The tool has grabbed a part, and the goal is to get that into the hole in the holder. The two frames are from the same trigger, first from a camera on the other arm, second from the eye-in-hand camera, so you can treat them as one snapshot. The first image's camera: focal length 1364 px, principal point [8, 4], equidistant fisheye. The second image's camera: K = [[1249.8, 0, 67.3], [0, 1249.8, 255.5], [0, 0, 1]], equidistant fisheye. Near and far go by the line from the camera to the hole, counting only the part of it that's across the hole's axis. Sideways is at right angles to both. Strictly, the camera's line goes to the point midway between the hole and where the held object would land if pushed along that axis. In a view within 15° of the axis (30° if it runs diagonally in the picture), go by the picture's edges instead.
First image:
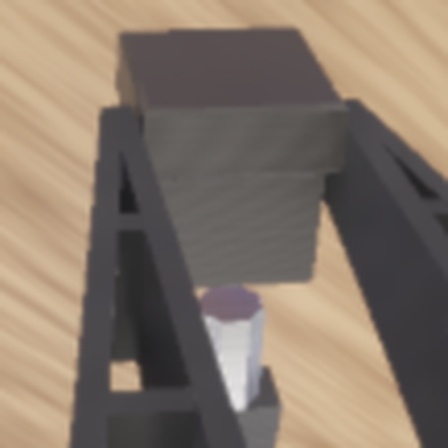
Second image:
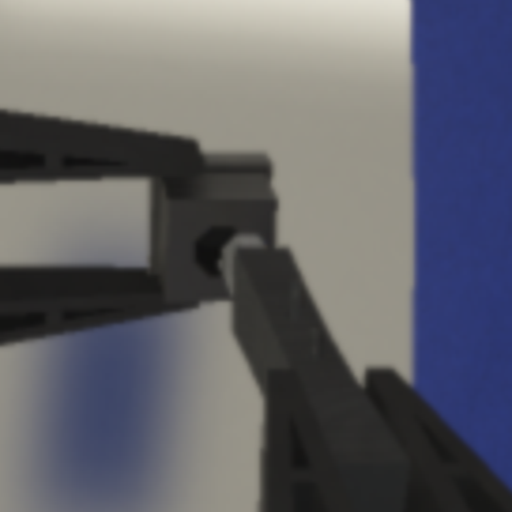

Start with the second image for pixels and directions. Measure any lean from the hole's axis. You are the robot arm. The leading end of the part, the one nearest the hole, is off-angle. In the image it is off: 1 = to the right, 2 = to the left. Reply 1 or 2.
2
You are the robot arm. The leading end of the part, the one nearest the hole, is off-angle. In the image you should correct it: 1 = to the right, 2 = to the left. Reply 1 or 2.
1
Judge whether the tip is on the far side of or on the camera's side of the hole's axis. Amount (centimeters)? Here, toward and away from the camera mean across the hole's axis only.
0.2 cm to the camera's side
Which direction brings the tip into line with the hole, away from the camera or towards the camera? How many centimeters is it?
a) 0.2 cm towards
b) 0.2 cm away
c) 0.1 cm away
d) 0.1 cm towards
b
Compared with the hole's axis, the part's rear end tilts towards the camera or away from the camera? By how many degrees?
1.5 deg towards
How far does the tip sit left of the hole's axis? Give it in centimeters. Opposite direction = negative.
-0.4
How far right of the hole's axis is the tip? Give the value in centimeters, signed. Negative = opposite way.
0.4
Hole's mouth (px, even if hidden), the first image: [215, 244]
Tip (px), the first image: [230, 303]
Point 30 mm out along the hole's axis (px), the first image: [198, 433]
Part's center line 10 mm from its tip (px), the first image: [226, 364]
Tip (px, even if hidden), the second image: [245, 258]
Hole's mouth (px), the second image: [221, 252]
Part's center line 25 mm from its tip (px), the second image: [272, 314]
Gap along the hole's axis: 1.1 cm
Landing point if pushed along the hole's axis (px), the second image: [237, 235]
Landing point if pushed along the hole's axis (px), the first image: [236, 231]
